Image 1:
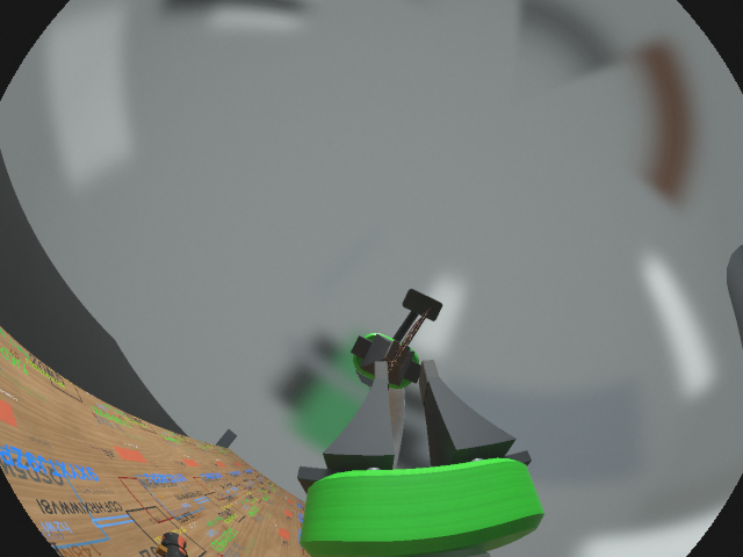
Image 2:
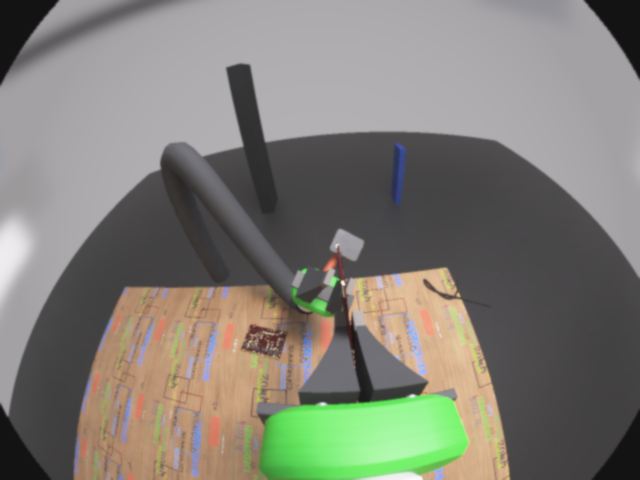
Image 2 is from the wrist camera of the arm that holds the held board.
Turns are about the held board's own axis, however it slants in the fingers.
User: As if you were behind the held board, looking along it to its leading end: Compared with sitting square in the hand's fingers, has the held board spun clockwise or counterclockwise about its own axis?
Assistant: counterclockwise
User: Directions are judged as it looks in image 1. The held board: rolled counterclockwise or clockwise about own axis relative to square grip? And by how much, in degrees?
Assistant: clockwise, 9 degrees
